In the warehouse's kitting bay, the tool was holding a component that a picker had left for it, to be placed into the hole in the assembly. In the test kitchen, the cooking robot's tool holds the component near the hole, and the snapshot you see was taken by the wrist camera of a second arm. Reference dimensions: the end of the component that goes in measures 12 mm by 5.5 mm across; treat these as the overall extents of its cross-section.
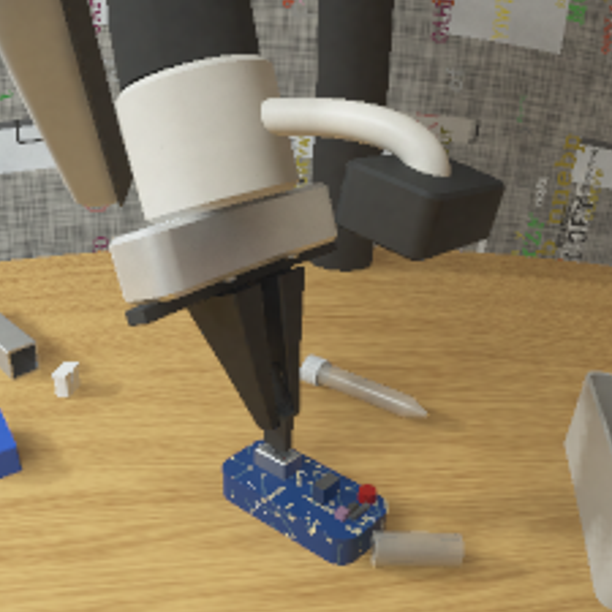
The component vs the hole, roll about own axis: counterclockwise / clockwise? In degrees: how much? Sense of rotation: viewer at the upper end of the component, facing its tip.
Hard to tell from this view: probably between 24° clockwise and 15° counterclockwise. I'd look again from closer, or from another side.

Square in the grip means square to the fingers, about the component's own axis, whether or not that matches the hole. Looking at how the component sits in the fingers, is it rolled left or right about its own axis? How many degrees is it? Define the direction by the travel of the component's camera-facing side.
Can't tell exactly from this view: probably between 28° left and 12° right. I'd look again from closer, or from another side.

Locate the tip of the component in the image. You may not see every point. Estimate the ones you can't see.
[278, 445]

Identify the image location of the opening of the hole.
[277, 451]

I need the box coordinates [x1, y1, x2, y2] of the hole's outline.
[262, 442, 293, 459]

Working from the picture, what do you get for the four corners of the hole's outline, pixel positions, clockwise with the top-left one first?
[262, 448], [271, 442], [293, 453], [284, 459]

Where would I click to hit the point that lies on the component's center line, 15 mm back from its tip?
[278, 416]

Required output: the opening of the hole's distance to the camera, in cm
29.8 cm

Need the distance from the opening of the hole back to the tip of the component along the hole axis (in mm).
3 mm

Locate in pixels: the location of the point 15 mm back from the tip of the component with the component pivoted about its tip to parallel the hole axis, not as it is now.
[278, 416]

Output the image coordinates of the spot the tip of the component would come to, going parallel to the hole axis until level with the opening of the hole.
[278, 451]
